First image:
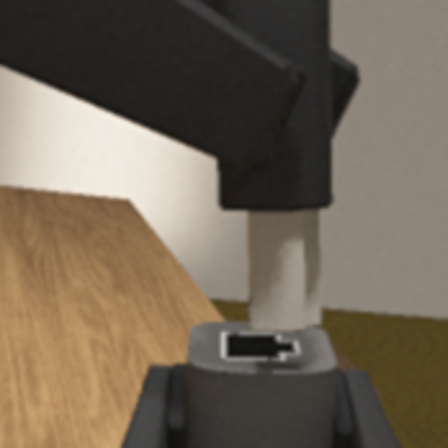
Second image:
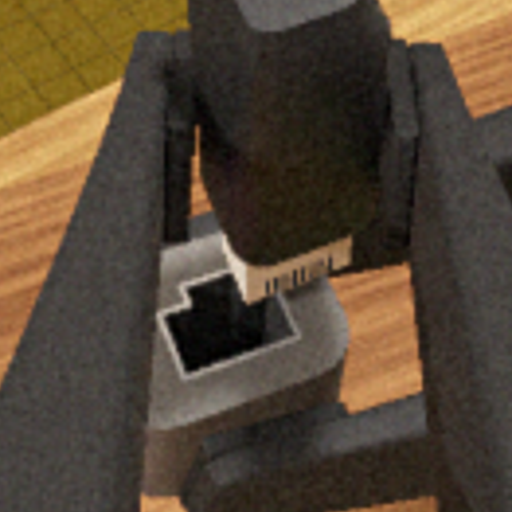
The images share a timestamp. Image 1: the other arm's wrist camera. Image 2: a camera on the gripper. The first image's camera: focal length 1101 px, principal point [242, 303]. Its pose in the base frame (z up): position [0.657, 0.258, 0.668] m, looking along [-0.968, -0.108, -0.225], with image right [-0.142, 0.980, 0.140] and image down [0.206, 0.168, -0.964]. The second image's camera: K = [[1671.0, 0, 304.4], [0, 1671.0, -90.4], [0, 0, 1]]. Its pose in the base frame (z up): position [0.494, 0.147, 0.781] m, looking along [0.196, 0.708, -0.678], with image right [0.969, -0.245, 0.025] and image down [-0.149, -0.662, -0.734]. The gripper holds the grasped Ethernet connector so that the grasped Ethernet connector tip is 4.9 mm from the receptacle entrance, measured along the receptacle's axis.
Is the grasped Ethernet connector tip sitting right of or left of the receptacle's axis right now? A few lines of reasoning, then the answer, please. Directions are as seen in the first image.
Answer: Leading end at [276, 324], receptacle at [251, 346]
Gap along the axis ≈ 4.9 mm
Pushed straight in, it lands at [274, 361]
Its miss has a component of 23.5 px right
Scale that way ≈ 7.57 px/mm
Offset = 23.5 / 7.57 = 3.1 mm
Answer: Right
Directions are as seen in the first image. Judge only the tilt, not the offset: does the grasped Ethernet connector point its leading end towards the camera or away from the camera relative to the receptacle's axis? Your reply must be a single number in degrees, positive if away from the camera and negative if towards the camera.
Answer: -4
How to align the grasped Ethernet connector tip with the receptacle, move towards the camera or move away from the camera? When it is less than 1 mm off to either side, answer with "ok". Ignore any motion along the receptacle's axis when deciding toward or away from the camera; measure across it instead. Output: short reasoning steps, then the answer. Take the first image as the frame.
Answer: The first image: leading end at [276, 324], receptacle at [251, 346]
The second image: leading end at [286, 257], receptacle at [228, 325]
Let g be the gap along the axis, d the offset away from the first image's camera, and s the offset to the right in the first image
s ≈ 3.1 mm
In the first image it looks 2.9 mm out along the axis: 0.97 g + 0.26 d = 2.9
In the second image it looks 5.6 mm across the axis (right is positive): -0.93 d - 0.37 s = 5.6
Solving: g = 4.9 mm, d = -7.3 mm
Answer: Away
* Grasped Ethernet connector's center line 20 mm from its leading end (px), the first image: [273, 167]
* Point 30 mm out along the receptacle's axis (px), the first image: [260, 122]
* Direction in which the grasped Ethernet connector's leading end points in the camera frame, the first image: [0.03, 0.99, 0.15]
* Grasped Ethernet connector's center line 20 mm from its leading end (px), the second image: [287, 167]
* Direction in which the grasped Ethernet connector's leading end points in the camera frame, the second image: [-0.01, 0.60, 0.80]
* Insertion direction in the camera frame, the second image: [-0.06, 0.66, 0.75]
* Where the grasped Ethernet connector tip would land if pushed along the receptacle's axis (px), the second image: [283, 281]
